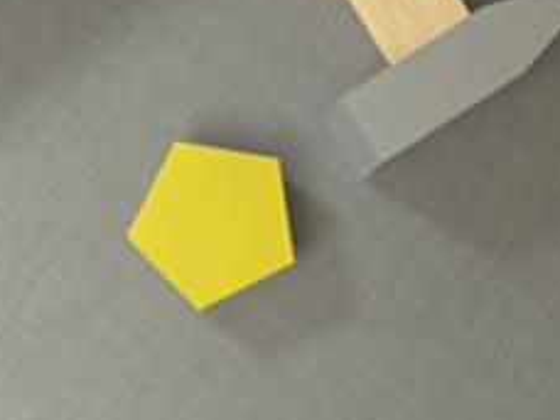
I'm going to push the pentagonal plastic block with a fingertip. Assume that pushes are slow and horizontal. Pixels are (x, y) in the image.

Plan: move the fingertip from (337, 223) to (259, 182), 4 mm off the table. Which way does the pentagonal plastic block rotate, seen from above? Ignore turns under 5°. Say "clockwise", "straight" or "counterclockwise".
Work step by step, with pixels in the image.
In the image, it goes mostly left.
The center of mass is at (213, 224).
The push's line passes above the center of mass.
Pushing left, above the center of mass, turns it counterclockwise.
Answer: counterclockwise
